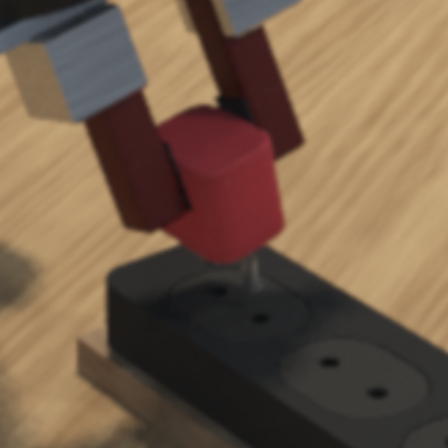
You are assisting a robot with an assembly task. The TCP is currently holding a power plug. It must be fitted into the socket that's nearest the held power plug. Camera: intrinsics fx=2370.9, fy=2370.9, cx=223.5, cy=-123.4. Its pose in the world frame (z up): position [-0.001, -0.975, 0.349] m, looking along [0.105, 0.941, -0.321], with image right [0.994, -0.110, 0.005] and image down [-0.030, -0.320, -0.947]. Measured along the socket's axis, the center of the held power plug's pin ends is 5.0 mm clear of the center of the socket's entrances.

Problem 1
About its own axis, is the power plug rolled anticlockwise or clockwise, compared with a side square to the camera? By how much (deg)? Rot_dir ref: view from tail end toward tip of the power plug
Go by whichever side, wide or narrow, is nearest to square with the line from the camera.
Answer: anticlockwise, 32.0°
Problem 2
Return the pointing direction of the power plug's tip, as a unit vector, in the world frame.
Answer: [0.18, 0.10, -0.98]
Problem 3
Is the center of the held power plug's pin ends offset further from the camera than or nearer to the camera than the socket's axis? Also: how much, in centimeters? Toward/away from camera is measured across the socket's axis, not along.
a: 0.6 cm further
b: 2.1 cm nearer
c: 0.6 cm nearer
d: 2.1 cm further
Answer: a
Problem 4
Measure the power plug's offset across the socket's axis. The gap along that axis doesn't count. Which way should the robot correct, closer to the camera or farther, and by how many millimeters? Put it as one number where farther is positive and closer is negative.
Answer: -6 mm
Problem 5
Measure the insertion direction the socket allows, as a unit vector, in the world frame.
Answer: [0.00, 0.00, -1.00]
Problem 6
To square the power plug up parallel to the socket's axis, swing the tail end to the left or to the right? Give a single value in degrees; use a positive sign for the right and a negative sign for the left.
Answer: 9.6
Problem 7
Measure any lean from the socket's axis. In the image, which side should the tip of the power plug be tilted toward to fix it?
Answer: Left
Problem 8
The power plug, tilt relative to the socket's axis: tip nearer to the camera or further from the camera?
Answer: further
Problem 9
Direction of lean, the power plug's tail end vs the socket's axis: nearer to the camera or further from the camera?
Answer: nearer
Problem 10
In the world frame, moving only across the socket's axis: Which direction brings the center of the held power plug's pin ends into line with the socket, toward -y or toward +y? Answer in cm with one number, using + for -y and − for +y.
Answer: 0.6
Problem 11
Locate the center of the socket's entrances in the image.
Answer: (238, 304)
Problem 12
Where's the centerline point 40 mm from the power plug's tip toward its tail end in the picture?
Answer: (207, 154)
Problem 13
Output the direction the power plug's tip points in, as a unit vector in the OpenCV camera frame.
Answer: [0.16, 0.89, 0.43]
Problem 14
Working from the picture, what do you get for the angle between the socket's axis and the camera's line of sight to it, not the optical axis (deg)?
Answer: 61.1°
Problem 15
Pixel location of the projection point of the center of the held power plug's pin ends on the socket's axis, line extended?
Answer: (238, 287)
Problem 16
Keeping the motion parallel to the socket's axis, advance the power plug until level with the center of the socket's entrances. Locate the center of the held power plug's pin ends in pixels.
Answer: (231, 293)
